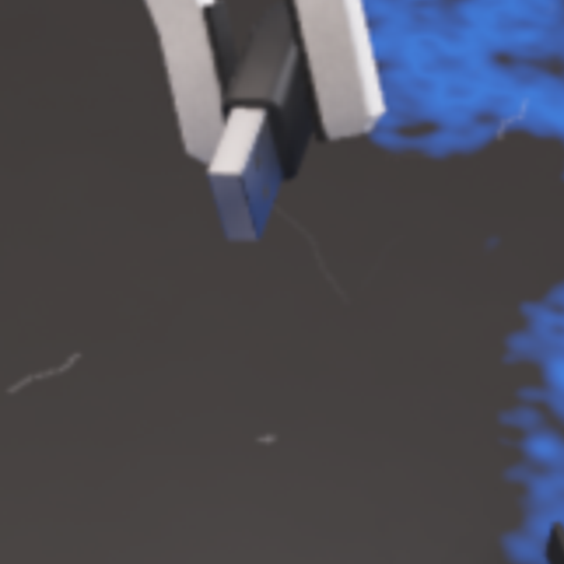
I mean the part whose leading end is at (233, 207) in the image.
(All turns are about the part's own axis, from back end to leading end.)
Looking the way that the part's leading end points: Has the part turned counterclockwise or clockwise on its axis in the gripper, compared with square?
Counterclockwise
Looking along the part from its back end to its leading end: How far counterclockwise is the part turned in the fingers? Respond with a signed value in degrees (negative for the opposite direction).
13
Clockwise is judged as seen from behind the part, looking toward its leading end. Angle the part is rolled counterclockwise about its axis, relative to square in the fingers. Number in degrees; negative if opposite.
13
